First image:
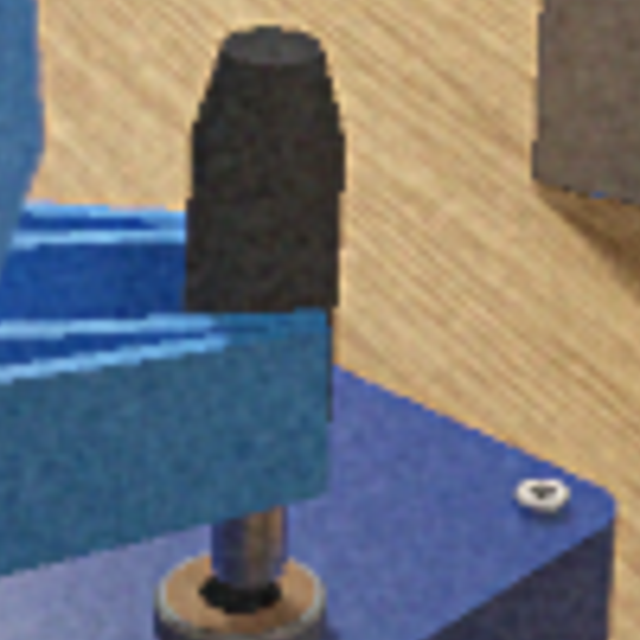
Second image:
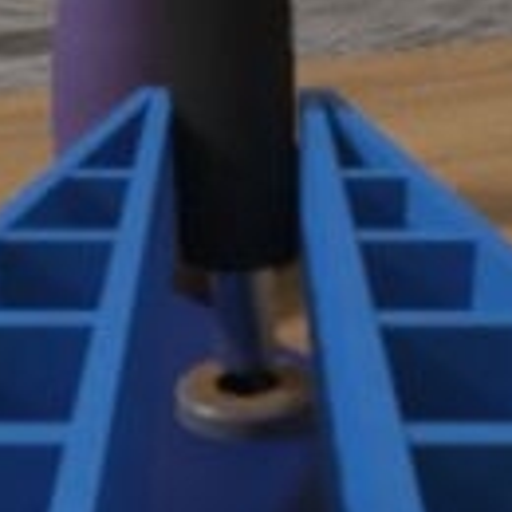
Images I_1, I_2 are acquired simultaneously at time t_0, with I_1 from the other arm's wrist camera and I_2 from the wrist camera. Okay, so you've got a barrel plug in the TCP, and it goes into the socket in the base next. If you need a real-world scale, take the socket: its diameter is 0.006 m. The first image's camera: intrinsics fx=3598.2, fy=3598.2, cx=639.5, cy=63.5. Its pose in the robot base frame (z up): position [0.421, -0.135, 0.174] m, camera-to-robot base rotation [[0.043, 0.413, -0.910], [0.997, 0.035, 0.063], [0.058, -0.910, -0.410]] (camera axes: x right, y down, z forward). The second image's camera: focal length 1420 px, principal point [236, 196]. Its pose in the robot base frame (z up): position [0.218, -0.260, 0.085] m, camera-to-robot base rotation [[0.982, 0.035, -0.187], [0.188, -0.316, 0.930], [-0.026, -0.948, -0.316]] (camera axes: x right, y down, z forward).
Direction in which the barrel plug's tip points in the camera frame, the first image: [-0.08, 0.92, 0.38]
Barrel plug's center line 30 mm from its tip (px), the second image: [228, 37]
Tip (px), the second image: [247, 367]

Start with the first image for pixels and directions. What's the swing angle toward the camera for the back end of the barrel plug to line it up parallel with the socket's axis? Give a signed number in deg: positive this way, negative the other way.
+2

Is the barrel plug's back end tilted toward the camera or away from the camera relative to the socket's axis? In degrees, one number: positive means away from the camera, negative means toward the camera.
+2
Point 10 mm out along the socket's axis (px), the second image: [244, 279]
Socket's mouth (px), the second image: [247, 382]
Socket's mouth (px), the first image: [240, 592]
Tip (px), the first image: [247, 577]
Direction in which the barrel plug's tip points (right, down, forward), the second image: [0.05, 0.96, 0.29]

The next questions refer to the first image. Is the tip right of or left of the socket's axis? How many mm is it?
Right, 0.5 mm
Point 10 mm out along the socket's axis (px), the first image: [242, 474]
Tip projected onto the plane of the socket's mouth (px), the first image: [247, 591]
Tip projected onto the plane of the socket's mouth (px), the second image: [247, 380]
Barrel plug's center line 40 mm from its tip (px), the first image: [271, 73]

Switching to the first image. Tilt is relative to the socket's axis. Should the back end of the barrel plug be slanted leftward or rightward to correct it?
It should be slanted leftward.

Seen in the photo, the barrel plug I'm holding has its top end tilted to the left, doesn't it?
No

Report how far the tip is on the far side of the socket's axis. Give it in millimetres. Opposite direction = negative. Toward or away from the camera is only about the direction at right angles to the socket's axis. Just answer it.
+0.1
